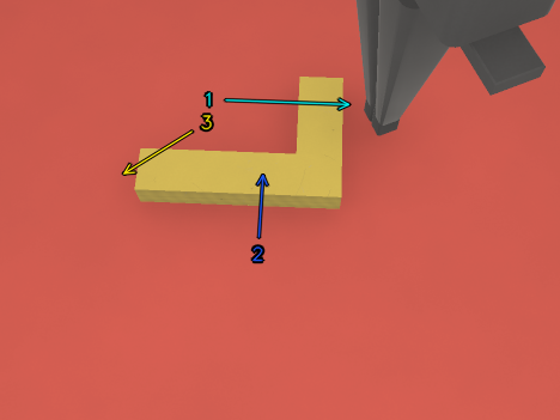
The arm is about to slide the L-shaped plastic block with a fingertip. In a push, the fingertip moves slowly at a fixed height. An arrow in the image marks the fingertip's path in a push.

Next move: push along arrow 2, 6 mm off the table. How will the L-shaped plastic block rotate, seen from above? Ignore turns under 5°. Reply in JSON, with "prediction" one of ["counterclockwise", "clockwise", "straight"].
{"prediction": "straight"}
